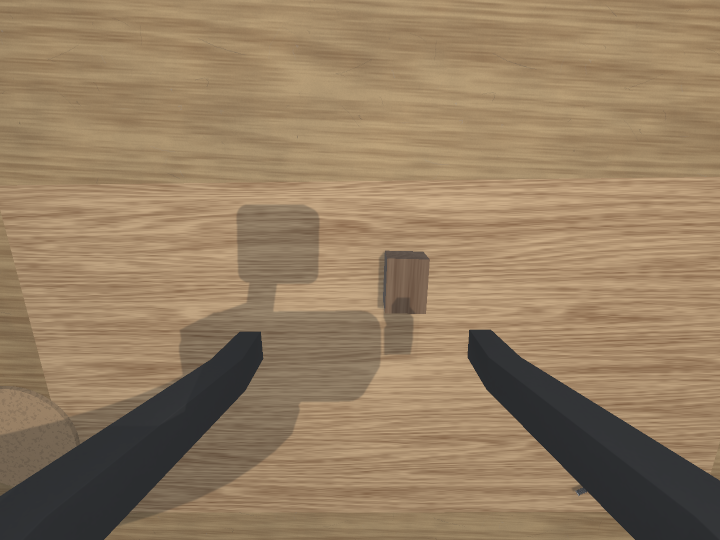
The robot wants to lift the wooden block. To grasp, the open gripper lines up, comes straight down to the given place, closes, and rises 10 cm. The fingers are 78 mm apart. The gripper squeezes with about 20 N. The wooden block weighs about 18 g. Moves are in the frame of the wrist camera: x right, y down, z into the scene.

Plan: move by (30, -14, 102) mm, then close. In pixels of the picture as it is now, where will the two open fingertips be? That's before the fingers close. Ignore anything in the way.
(349, 291) and (465, 290)

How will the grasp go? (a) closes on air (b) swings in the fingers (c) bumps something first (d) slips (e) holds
a
